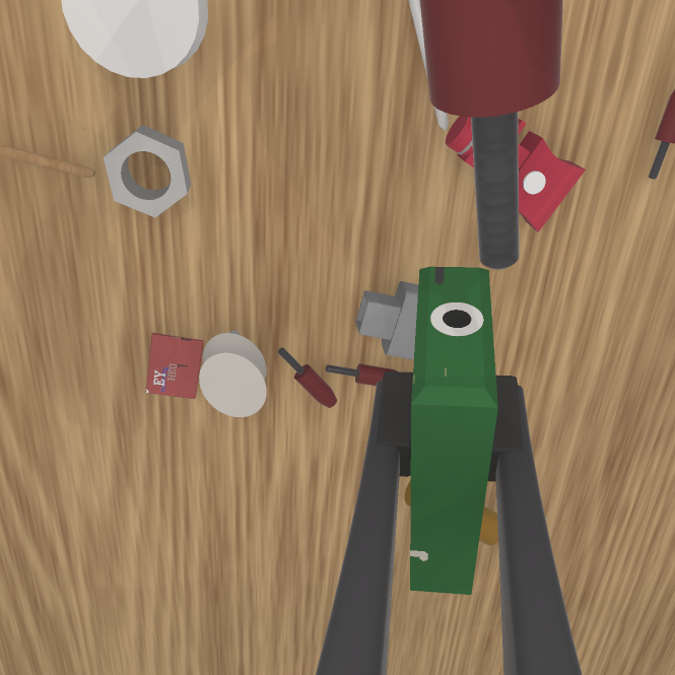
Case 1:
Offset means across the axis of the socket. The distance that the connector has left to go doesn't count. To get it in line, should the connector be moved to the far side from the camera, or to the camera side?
To the far side from the camera, 26 mm.
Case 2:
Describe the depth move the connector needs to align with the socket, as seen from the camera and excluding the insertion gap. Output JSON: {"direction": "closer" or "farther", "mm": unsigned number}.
{"direction": "farther", "mm": 26}
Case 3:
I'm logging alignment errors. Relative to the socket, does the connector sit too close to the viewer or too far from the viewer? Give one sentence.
It sits too close to the viewer.
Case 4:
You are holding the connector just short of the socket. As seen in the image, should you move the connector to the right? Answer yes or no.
No
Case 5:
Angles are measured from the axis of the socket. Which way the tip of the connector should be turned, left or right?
It should be turned to the left.
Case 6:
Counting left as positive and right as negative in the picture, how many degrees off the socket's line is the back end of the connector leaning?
7°
